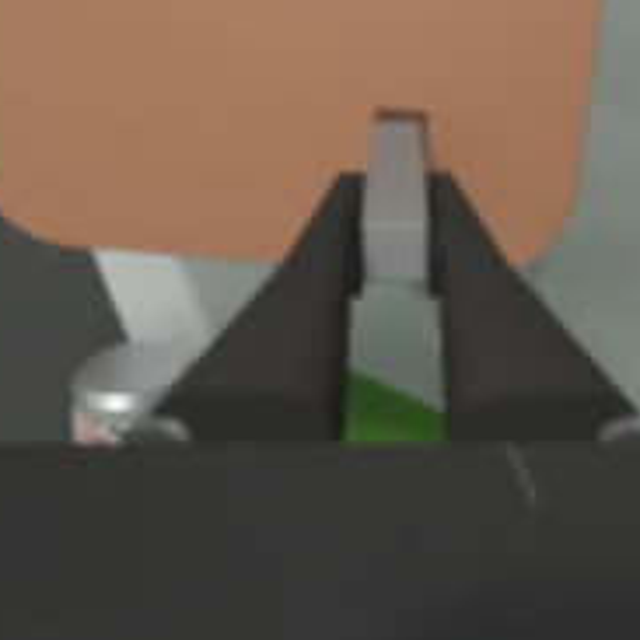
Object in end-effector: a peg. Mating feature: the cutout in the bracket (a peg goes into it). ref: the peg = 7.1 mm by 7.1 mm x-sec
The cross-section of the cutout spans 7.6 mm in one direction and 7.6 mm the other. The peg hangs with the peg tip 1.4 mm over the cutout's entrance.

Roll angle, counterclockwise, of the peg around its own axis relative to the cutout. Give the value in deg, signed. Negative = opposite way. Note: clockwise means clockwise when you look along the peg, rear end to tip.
5
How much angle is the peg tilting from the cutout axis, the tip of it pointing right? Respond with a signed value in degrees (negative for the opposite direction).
0
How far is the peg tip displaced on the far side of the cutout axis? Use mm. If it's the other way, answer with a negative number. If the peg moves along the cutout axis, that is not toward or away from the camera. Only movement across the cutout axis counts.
0.9
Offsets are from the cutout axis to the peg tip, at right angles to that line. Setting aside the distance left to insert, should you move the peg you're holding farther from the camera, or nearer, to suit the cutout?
Nearer
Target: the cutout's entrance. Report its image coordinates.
(399, 136)
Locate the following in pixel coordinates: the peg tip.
(395, 145)
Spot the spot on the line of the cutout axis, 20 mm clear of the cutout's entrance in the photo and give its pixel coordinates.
(400, 186)
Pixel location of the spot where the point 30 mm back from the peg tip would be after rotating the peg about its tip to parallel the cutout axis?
(394, 230)
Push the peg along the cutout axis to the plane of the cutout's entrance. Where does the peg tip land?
(395, 141)
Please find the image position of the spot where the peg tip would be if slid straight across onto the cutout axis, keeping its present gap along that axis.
(399, 139)
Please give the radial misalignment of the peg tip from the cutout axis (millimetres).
1.1 mm
